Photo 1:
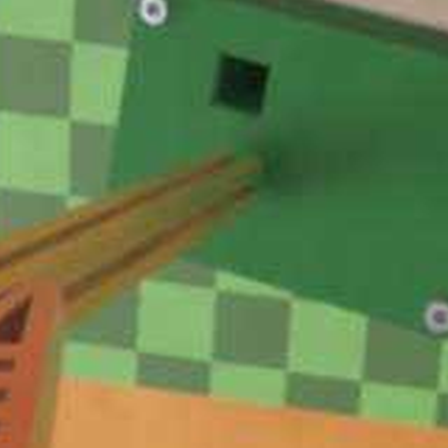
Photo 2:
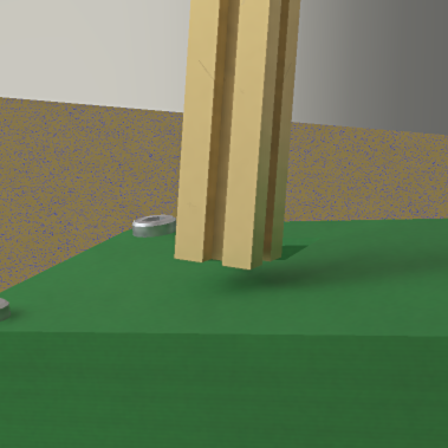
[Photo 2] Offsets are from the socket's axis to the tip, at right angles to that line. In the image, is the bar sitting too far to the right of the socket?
No
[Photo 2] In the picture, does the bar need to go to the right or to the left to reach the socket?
It needs to go to the right.
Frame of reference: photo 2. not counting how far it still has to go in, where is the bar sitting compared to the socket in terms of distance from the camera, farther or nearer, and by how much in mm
nearer, 19 mm
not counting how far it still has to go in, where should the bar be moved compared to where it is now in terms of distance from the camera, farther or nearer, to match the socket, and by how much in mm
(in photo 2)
farther, 19 mm
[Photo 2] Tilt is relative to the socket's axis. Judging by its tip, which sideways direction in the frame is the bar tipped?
Left
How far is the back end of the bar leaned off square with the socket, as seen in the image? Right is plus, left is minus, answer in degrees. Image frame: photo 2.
10.1°
